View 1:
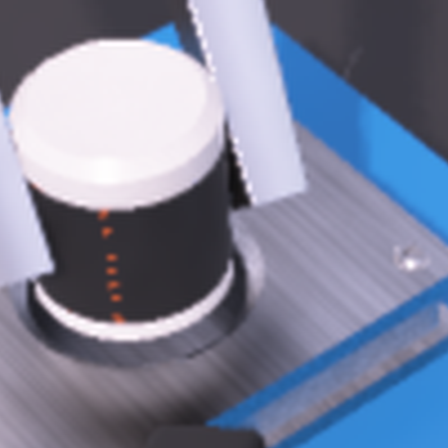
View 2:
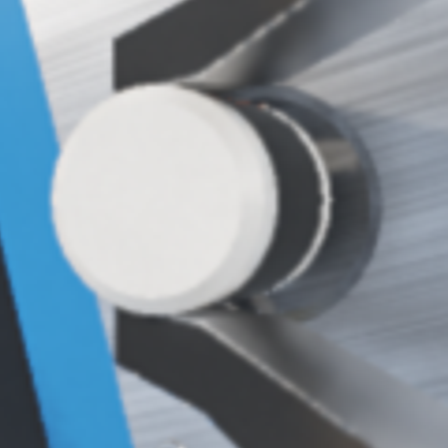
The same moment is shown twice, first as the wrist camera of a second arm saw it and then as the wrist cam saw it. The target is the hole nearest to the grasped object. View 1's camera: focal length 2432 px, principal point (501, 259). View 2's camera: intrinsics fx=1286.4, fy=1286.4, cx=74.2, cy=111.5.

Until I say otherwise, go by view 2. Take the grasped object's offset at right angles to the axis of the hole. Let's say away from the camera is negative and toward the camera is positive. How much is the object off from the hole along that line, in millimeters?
-2 mm

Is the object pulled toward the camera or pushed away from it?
pushed

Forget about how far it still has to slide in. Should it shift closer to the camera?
Yes

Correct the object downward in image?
Yes
